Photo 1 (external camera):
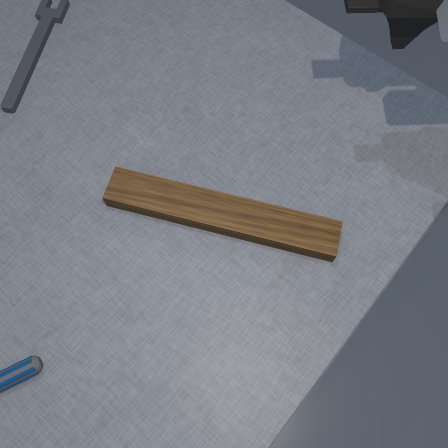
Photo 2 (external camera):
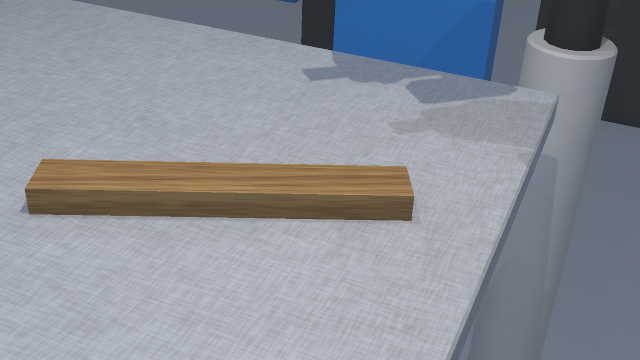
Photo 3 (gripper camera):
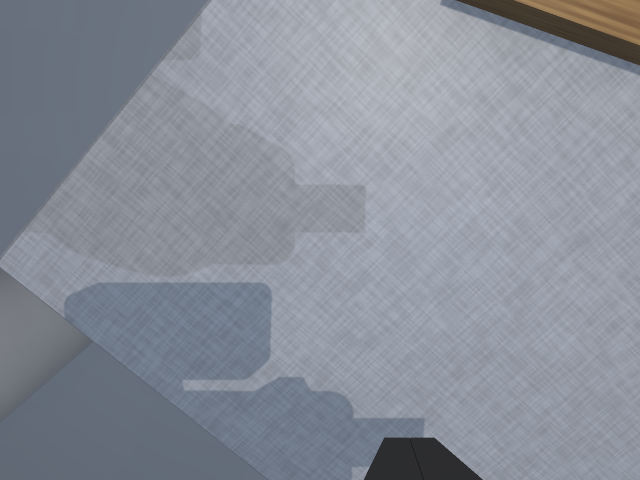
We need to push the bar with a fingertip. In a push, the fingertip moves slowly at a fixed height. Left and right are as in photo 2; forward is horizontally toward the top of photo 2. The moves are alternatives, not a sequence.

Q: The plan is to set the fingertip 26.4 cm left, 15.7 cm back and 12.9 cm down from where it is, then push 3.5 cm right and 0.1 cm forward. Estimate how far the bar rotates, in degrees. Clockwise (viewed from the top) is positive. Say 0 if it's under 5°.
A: 0

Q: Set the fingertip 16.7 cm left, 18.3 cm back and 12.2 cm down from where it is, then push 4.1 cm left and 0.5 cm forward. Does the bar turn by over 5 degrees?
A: No

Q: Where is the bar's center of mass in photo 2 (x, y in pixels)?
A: (224, 189)

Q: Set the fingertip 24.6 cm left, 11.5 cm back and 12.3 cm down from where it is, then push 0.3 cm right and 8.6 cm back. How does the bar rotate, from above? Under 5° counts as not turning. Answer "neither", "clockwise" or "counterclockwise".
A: counterclockwise

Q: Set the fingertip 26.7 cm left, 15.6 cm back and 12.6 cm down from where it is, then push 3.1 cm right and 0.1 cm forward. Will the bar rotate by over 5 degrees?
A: No.

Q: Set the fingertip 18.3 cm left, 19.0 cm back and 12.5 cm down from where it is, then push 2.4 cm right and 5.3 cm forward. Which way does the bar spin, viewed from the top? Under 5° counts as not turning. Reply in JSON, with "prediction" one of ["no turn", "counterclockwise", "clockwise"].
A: {"prediction": "clockwise"}

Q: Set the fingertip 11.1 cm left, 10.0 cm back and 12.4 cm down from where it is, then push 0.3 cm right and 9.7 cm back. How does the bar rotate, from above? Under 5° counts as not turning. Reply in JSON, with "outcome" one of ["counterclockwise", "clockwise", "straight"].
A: {"outcome": "clockwise"}

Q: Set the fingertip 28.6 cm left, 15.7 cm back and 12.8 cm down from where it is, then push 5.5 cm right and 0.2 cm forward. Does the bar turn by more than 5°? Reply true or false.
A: false

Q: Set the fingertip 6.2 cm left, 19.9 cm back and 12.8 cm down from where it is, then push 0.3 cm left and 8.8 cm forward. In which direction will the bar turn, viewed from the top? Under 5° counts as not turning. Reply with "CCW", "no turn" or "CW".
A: CCW

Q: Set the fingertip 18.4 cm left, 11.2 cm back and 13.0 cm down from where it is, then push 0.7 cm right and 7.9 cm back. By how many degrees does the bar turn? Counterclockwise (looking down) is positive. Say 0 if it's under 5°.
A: 26

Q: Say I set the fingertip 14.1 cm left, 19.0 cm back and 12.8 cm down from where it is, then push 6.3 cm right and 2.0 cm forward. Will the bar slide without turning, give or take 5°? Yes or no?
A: Yes
